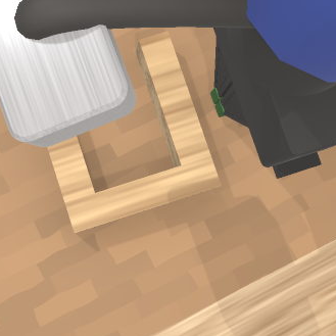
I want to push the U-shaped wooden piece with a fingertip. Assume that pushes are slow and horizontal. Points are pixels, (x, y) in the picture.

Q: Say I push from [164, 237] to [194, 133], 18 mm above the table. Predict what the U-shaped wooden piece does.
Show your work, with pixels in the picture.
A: In the picture, it goes mostly up.
The center of mass is at [125, 146].
The push's line passes right of the center of mass.
Pushing up, right of the center of mass, turns it counterclockwise.
Answer: It slides, and turns counterclockwise by about 30° (seen from above).
